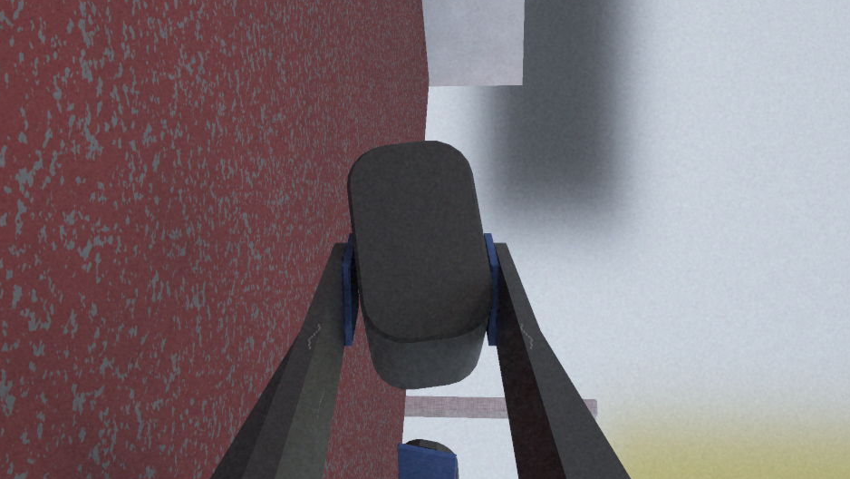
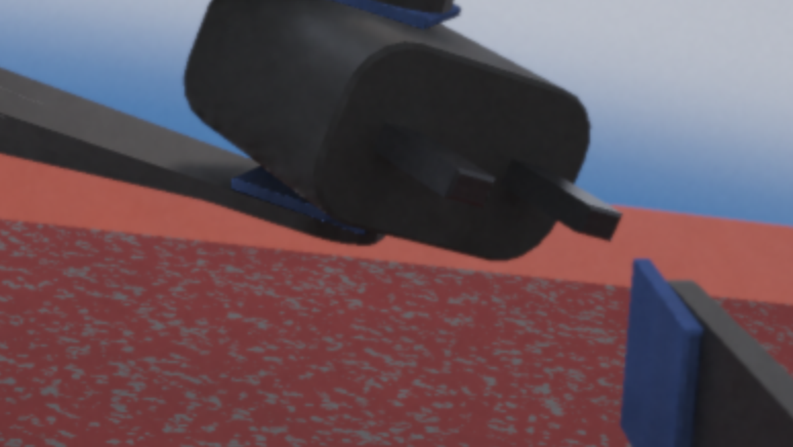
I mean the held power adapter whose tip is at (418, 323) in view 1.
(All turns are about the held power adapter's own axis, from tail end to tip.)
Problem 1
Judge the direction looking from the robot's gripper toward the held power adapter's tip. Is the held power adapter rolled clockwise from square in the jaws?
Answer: no

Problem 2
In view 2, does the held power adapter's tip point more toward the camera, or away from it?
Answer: toward
